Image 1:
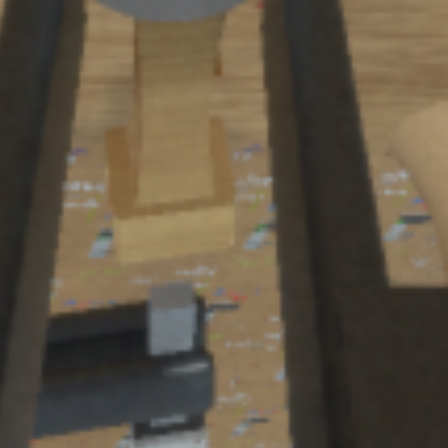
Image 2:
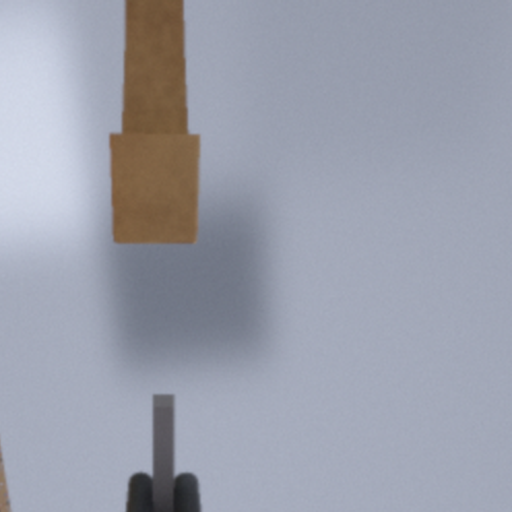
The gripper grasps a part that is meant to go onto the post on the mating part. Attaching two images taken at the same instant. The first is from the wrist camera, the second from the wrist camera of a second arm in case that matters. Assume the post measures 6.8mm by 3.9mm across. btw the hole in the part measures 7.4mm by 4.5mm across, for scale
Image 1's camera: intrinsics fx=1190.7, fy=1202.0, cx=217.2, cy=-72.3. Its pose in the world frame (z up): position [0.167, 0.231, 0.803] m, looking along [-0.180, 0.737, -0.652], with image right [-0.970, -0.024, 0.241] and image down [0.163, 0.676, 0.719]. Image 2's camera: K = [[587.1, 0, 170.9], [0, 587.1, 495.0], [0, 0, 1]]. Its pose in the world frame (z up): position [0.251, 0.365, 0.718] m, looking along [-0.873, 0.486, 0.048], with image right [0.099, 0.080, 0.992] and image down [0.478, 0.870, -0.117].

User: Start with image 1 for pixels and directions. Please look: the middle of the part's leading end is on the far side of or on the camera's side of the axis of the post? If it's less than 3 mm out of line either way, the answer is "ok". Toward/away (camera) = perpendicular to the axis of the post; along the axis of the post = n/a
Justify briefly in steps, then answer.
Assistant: Image 1: leading end at [168, 212], post at [172, 296]
Image 2: leading end at [155, 238], post at [163, 400]
Let g be the gap along the axis, d the offset away from image 1's camera, and s the offset to the right in image 1
s ≈ -0.9 mm
In image 1 it looks 10.6 mm out along the axis: 0.35 g + 0.94 d + 0.01 s = 10.6
In image 2 it looks 25.3 mm out along the axis: 0.94 g + 0.05 d + 0.33 s = 25.3
Solving: g = 27.2 mm, d = 1.2 mm
=> ok
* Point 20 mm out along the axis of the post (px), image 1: [174, 243]
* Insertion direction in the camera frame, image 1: [-0.04, 0.61, 0.79]
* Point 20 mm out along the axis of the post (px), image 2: [164, 284]
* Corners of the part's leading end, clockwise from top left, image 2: [119, 234], [192, 234], [197, 244], [112, 243]
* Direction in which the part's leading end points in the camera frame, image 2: [-0.01, 0.88, 0.48]
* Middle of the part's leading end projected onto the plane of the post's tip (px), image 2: [156, 401]
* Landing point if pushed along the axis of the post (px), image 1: [166, 288]
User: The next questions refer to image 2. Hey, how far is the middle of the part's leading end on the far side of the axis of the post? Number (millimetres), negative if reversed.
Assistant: -0.7
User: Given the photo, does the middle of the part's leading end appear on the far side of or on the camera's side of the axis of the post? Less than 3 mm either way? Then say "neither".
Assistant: neither
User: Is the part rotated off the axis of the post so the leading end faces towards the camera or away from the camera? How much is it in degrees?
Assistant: 0°
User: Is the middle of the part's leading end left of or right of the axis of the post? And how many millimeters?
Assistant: Left, 1.4 mm
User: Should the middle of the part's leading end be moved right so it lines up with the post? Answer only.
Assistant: Yes
